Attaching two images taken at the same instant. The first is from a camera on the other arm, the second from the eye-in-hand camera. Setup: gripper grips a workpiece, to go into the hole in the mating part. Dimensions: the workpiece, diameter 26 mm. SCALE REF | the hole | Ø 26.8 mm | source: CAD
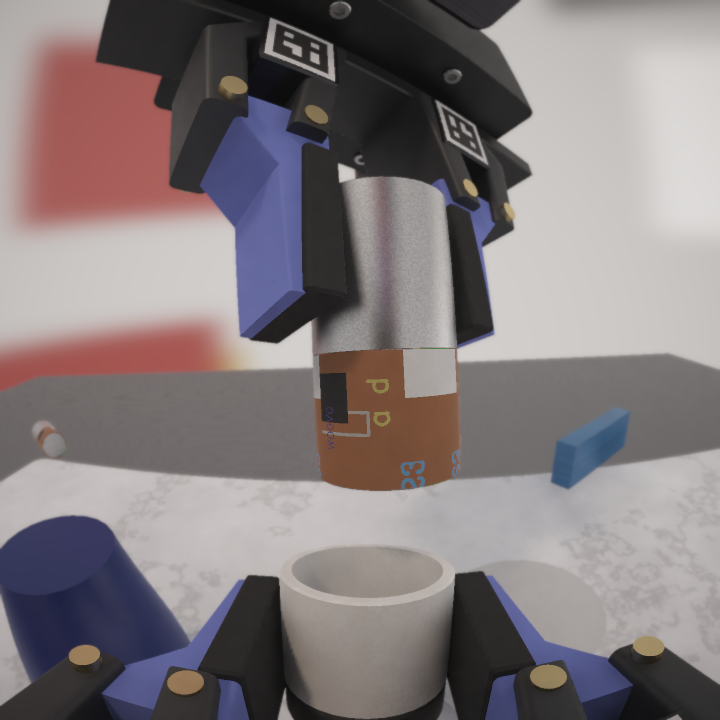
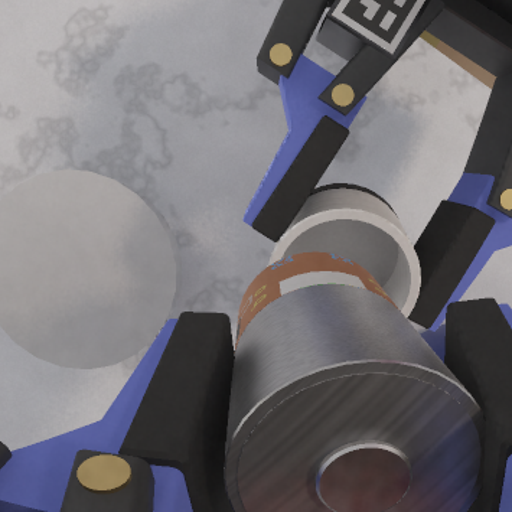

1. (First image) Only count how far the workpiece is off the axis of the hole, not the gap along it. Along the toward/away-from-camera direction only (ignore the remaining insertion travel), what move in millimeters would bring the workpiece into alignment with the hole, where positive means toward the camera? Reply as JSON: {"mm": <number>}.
{"mm": 4.5}
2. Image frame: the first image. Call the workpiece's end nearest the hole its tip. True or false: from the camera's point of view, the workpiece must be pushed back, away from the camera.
False
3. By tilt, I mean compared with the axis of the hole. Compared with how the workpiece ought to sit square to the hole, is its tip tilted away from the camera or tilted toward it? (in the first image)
Away from the camera
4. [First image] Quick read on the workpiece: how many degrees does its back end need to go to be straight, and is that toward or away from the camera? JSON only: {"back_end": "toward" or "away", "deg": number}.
{"back_end": "away", "deg": 7}
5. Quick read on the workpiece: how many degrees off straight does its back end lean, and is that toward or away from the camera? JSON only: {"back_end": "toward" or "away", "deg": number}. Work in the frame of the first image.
{"back_end": "toward", "deg": 7}
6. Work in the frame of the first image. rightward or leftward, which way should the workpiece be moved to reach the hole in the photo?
leftward
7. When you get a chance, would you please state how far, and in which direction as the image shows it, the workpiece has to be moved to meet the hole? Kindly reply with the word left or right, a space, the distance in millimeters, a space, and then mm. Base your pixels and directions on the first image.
left 3.7 mm
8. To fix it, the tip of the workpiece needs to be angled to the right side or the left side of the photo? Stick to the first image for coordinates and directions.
It needs to be angled to the left side.
